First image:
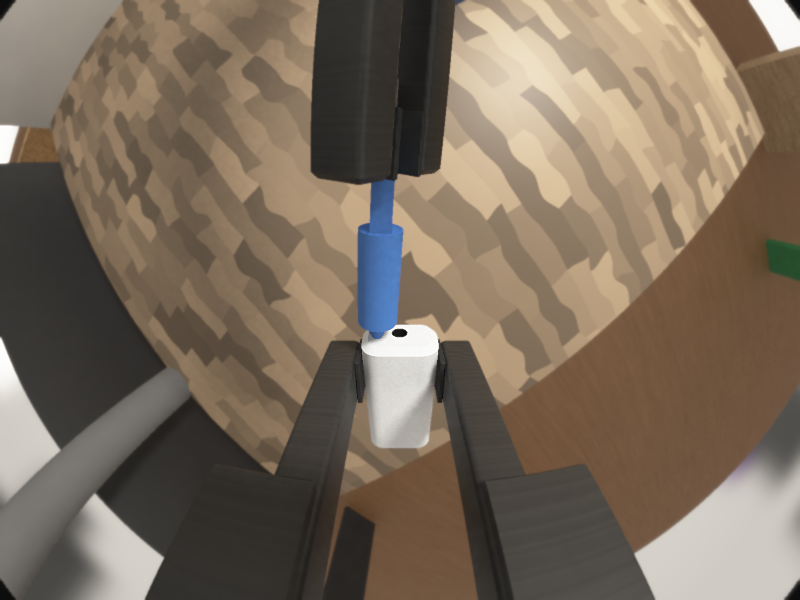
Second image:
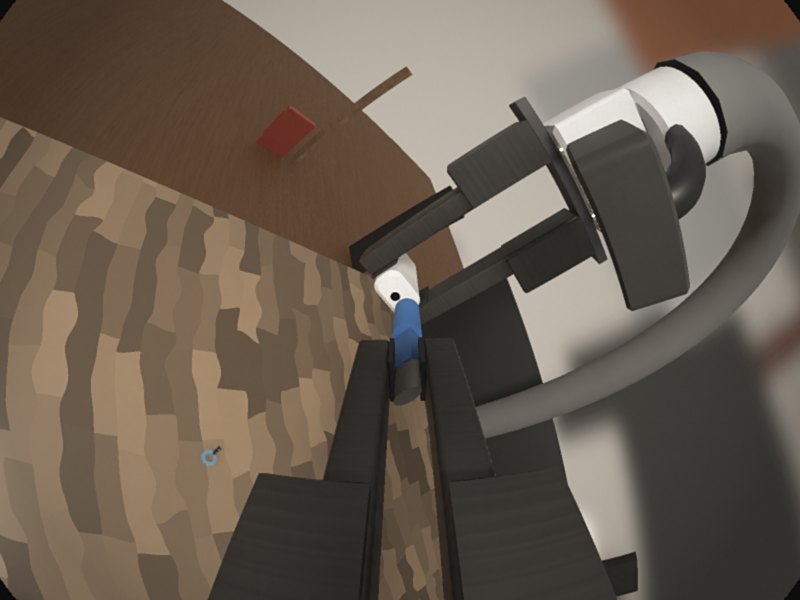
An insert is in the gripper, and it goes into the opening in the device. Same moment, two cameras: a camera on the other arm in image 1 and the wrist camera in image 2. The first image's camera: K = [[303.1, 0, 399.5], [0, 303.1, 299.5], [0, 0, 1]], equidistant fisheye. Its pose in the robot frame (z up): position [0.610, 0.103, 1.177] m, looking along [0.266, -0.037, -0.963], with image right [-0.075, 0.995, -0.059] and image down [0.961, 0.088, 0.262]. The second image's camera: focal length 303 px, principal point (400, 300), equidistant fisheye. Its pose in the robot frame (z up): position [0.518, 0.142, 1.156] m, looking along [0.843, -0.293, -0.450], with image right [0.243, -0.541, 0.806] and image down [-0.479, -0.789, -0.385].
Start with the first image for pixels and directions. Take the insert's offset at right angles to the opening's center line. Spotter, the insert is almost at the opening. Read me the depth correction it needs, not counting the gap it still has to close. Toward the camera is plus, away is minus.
-1.6 mm
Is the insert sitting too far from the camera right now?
No
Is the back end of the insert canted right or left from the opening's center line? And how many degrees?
Right, 4°
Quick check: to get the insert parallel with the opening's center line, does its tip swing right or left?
Right
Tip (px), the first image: (376, 335)
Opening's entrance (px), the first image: (399, 332)
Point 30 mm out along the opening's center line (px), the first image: (399, 242)
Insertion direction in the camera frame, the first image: [0.00, 0.87, 0.49]
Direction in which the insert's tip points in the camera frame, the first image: [-0.07, 0.85, 0.52]
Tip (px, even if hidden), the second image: (406, 305)
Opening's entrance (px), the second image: (395, 296)
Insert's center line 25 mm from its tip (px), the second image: (407, 326)
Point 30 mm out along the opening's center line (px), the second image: (393, 326)
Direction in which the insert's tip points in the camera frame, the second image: [0.02, -0.35, 0.94]
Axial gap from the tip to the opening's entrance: 0.3 mm
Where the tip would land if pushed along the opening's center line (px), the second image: (406, 304)
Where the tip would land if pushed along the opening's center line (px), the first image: (377, 336)
